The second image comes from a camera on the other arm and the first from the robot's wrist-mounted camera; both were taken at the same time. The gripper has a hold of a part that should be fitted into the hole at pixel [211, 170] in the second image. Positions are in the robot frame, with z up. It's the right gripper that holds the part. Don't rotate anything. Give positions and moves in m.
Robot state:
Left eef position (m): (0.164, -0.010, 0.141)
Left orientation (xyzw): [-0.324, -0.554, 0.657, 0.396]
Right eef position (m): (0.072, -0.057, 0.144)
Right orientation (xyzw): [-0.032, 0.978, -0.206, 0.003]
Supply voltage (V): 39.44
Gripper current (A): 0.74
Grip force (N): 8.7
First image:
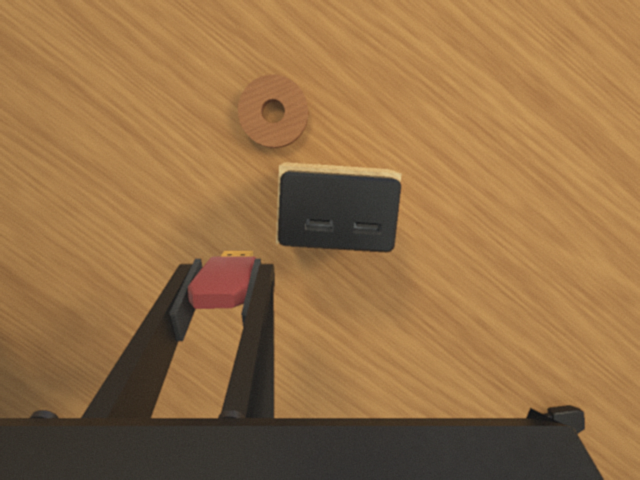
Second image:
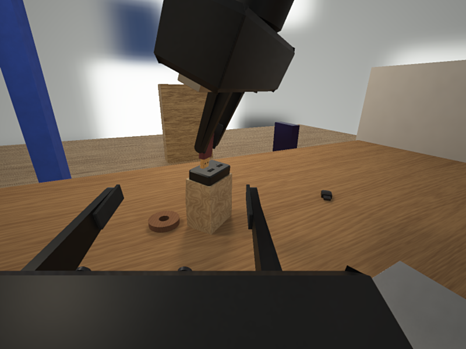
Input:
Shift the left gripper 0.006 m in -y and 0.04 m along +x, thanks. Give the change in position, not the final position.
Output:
(0.040, -0.006, 0.000)
